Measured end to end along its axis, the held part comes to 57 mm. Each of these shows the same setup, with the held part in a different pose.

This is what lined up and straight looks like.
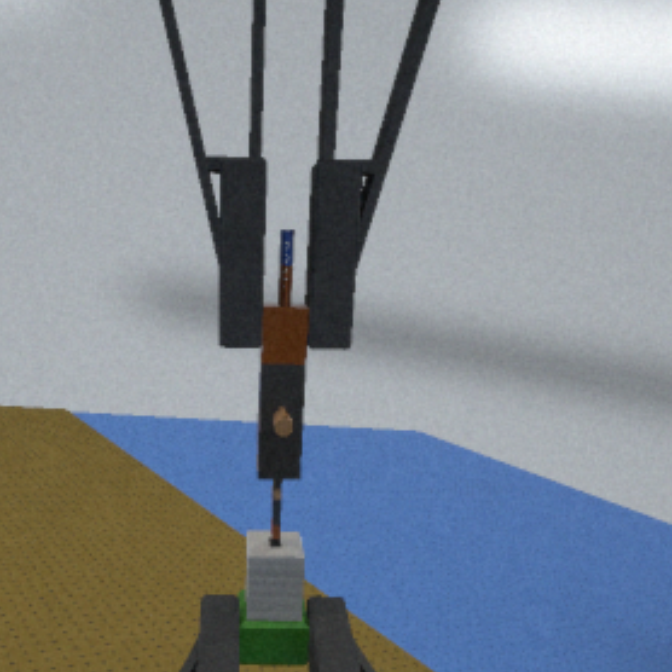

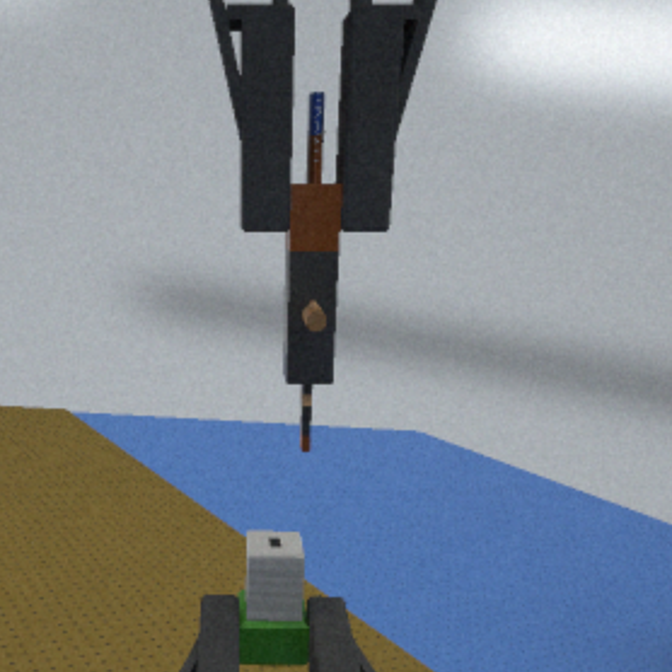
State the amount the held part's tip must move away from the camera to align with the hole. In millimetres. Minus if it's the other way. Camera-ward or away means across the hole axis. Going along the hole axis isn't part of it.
5.5
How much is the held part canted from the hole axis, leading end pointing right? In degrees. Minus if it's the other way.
1
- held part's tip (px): [304, 448]
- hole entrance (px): [275, 542]

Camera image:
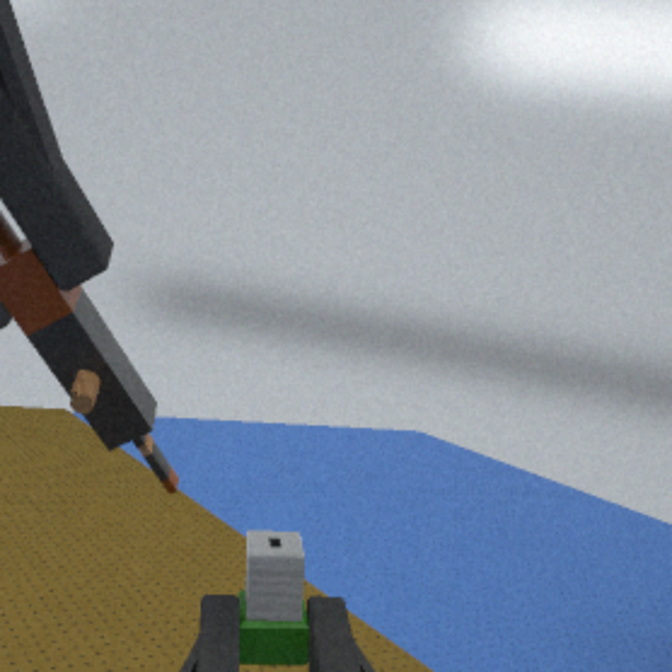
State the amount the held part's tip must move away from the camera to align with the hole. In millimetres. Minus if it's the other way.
18.9
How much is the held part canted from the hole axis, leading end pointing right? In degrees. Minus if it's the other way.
28
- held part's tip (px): [174, 486]
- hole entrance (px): [275, 542]

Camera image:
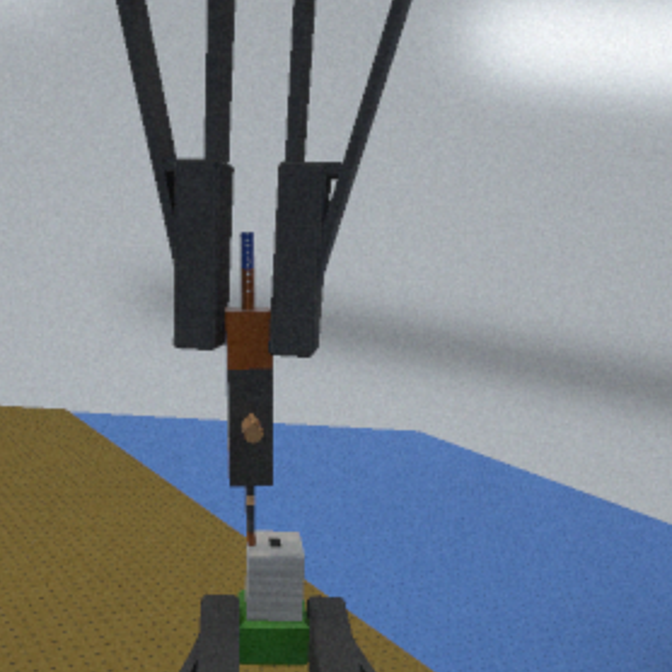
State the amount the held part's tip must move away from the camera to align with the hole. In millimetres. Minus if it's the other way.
2.6
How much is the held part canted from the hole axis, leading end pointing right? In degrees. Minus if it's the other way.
2
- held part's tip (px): [250, 542]
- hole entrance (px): [275, 542]

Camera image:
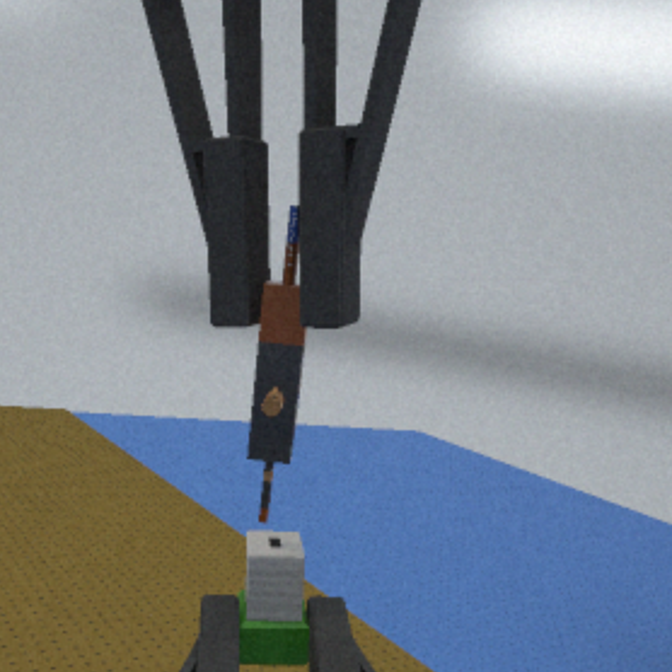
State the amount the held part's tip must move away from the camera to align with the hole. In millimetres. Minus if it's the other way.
1.2
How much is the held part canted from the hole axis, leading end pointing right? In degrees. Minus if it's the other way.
-4
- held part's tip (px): [263, 519]
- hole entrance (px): [275, 542]
